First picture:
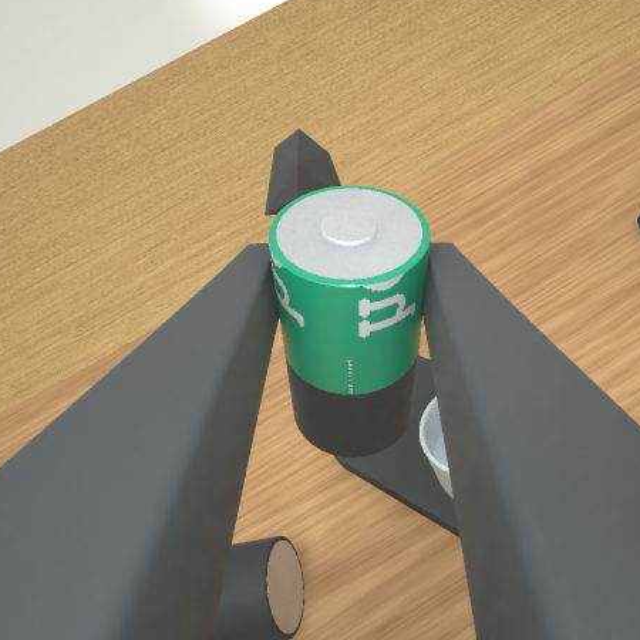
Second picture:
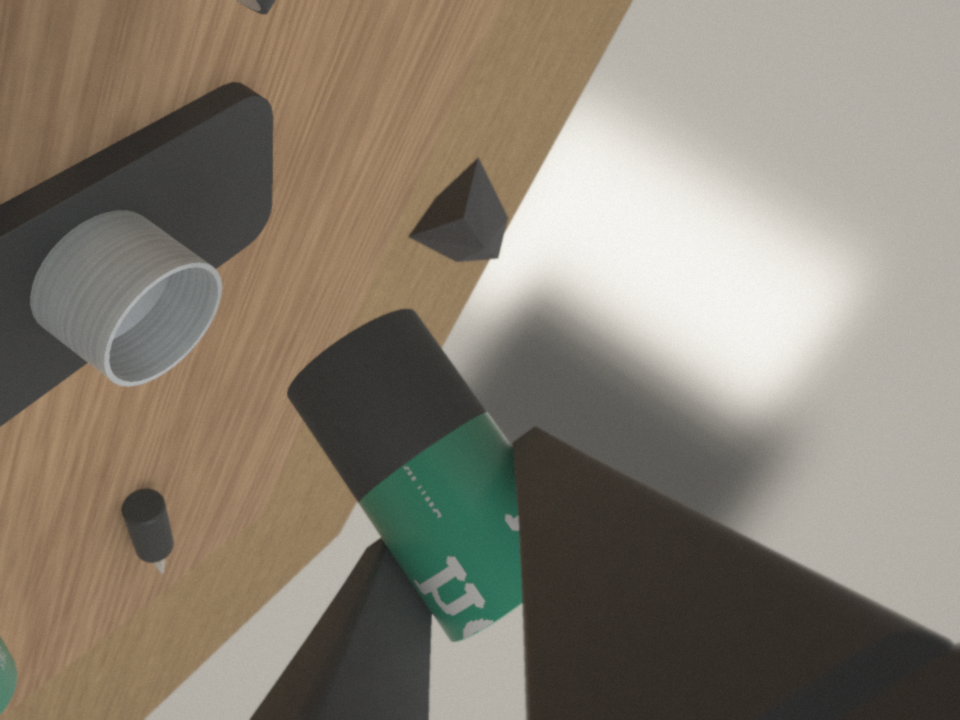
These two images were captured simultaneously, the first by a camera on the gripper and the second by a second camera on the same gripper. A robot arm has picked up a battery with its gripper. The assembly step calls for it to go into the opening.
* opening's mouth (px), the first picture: (472, 425)
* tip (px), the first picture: (353, 405)
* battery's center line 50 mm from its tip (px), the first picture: (350, 270)
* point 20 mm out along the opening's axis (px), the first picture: (459, 392)
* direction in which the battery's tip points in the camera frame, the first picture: [0.00, 0.71, 0.70]
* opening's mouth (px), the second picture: (167, 325)
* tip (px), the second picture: (352, 353)
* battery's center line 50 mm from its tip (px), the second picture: (485, 547)
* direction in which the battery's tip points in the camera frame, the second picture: [-0.58, -0.80, 0.14]
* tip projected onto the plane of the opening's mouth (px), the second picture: (174, 226)
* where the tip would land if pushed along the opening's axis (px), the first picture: (406, 491)
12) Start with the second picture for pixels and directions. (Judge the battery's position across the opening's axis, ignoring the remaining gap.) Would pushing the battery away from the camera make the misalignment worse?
No
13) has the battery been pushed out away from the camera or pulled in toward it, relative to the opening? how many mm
pulled in toward the camera, 25.5 mm
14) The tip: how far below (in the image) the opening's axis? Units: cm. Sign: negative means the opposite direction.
-2.03
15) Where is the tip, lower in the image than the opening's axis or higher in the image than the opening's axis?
higher
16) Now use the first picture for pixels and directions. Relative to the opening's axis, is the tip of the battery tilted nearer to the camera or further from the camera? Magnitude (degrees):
further, 7°
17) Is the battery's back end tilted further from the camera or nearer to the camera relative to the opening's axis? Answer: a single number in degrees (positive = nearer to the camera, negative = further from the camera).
7
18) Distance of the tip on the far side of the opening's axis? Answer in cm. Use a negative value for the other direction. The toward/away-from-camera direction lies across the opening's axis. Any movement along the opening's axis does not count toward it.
-1.20
